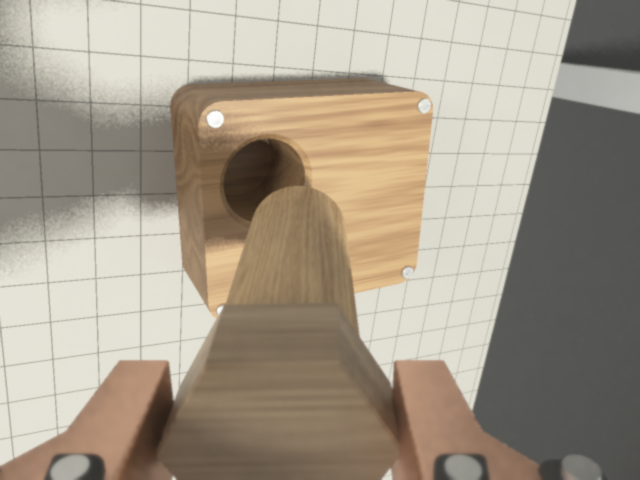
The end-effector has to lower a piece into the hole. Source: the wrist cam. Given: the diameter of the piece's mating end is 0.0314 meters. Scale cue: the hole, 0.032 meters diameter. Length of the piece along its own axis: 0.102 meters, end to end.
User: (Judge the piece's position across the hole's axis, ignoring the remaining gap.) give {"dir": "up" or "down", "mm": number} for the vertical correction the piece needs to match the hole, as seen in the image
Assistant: {"dir": "up", "mm": 8.8}
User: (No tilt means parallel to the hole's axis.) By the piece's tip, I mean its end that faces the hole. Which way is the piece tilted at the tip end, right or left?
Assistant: Right
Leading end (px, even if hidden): (298, 229)
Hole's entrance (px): (267, 183)
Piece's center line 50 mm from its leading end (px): (292, 301)
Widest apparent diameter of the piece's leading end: 84 px
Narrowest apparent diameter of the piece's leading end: 78 px
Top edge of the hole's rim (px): (265, 139)
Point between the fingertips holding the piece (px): (282, 410)
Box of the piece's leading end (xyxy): [256, 189, 340, 267]
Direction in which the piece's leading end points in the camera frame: [0.00, -0.38, 0.93]
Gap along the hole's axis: 25.6 mm
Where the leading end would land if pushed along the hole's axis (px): (270, 205)
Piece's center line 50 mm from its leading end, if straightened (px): (378, 296)
